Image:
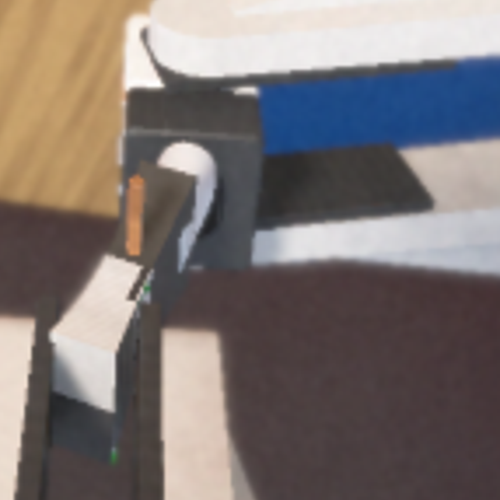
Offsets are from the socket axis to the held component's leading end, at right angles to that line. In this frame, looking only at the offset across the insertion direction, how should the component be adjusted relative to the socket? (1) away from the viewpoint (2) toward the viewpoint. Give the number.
1
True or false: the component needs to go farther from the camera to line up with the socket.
True
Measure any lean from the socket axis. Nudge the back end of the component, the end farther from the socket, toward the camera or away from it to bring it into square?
Toward the camera
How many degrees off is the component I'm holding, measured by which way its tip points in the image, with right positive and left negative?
19°
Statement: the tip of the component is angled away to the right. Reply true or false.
true
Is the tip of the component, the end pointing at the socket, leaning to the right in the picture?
Yes
